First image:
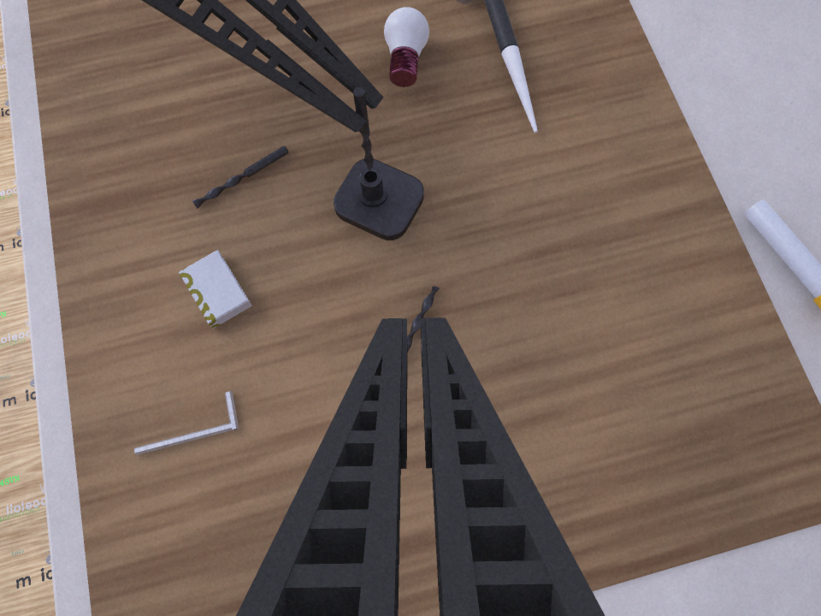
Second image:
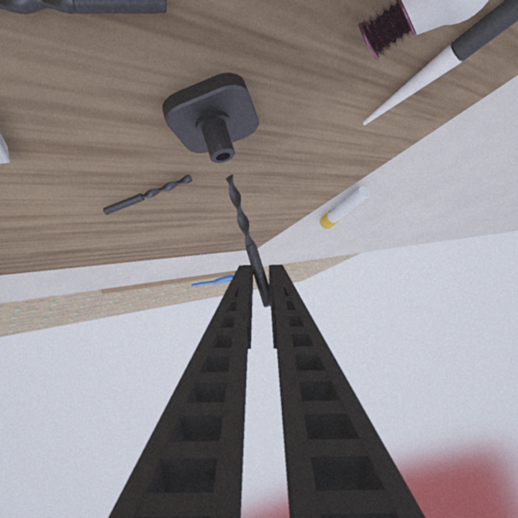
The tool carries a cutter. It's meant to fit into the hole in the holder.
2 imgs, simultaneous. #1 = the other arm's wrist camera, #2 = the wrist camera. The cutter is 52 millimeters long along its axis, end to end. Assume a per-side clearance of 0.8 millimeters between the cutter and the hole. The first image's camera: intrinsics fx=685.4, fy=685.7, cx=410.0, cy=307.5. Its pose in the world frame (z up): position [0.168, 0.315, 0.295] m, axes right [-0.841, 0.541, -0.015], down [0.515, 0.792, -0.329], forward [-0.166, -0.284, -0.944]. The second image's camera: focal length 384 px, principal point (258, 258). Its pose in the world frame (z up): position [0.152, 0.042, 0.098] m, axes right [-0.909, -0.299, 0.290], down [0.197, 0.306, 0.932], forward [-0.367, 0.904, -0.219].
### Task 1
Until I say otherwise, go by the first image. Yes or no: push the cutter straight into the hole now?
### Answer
Yes. It's lined up and straight, so guide it straight in.
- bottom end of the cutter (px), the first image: (369, 166)
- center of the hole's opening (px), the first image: (370, 176)
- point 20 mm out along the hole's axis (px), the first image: (367, 152)
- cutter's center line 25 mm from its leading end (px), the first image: (364, 133)
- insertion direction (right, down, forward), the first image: [0.01, 0.33, 0.94]
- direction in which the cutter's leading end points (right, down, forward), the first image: [0.02, 0.33, 0.94]
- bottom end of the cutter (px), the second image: (229, 177)
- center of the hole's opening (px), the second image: (223, 156)
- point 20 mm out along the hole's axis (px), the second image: (237, 202)
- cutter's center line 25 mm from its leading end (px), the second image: (247, 236)
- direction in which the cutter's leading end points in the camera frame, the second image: [-0.29, -0.93, 0.22]
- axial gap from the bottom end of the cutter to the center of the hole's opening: 9.0 mm
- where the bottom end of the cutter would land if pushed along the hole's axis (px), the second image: (223, 156)
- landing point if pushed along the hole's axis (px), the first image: (370, 176)
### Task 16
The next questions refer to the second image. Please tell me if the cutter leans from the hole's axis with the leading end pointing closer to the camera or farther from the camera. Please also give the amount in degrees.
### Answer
0.2° farther
